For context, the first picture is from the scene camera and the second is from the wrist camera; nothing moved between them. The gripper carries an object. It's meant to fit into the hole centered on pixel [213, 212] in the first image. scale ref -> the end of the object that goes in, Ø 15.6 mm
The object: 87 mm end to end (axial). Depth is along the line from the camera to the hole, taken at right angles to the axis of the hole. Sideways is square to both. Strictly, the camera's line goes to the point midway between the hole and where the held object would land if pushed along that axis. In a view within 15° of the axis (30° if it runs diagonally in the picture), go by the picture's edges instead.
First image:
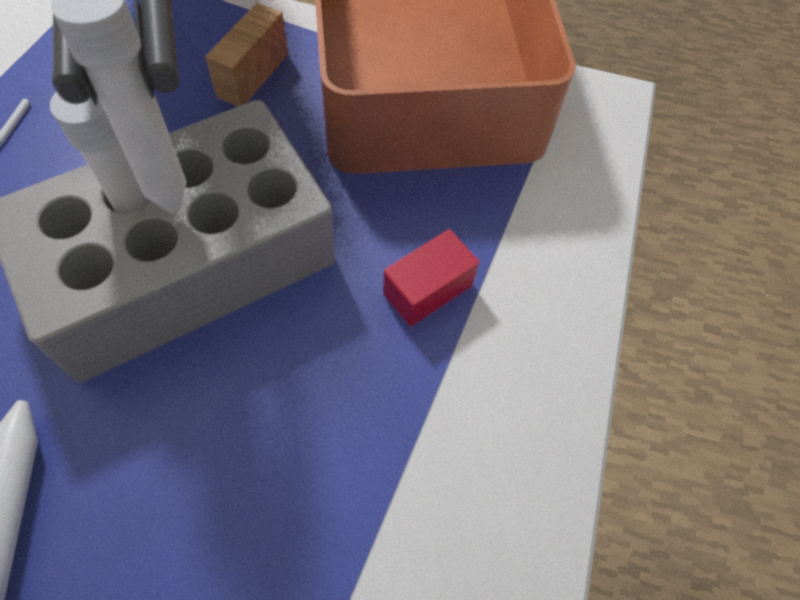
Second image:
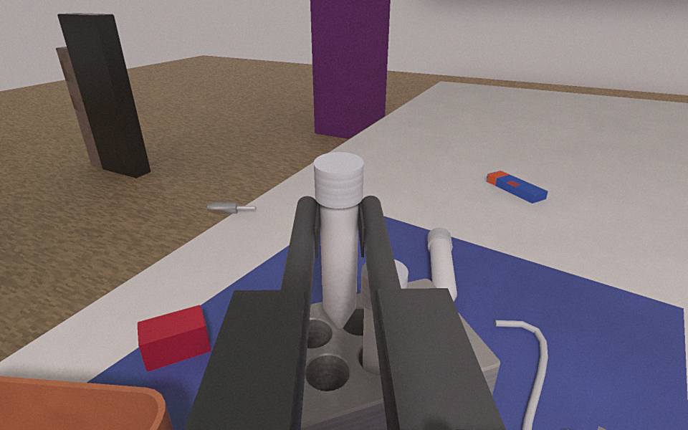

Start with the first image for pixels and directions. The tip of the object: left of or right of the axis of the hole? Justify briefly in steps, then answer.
Tip at [174, 210], hole at [213, 212]
Gap along the axis ≈ 4.5 mm
Pushed straight in, it lands at [177, 217]
Its miss has a component of 34.9 px left
Scale that way ≈ 2.66 px/mm
Offset = 34.9 / 2.66 = 13.1 mm
=> Left
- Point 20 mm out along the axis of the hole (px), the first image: [201, 179]
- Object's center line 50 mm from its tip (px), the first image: [132, 108]
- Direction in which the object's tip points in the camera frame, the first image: [-0.03, 0.53, 0.85]
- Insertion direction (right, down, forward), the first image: [-0.04, 0.47, 0.88]
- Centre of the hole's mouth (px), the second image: [312, 332]
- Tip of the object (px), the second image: [339, 325]
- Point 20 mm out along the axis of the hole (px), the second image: [310, 300]
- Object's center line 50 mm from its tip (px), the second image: [339, 242]
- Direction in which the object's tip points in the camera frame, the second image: [0.00, 0.85, 0.53]
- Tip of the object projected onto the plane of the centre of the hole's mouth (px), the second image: [339, 332]
